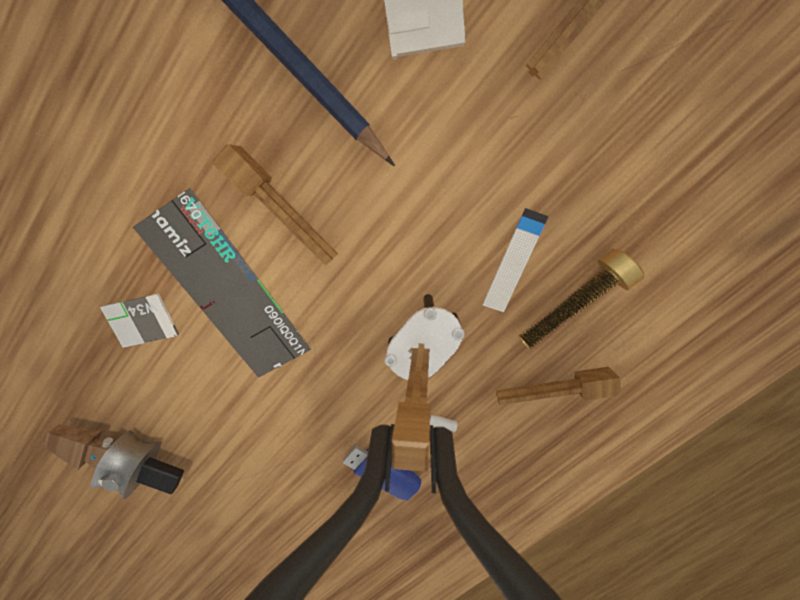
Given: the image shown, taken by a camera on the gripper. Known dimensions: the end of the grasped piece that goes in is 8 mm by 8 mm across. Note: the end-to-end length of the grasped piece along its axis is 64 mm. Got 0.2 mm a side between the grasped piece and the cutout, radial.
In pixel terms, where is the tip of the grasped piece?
(421, 350)
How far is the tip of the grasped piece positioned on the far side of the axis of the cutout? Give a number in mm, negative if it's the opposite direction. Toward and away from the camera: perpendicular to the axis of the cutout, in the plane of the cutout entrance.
-3
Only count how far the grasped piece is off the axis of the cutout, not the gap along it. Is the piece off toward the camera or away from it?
toward
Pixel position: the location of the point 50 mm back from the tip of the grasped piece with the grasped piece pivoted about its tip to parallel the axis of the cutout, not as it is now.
(425, 424)
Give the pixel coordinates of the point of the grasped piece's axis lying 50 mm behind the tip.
(413, 425)
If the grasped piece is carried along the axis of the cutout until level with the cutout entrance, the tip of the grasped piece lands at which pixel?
(421, 347)
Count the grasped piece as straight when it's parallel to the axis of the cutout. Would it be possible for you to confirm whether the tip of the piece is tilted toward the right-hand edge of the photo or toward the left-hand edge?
It is tilted toward the right-hand edge.
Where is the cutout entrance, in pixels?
(416, 353)
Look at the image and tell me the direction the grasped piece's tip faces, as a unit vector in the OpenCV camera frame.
[0.09, -0.35, 0.93]
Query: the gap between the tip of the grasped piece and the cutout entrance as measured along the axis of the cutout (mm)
3 mm
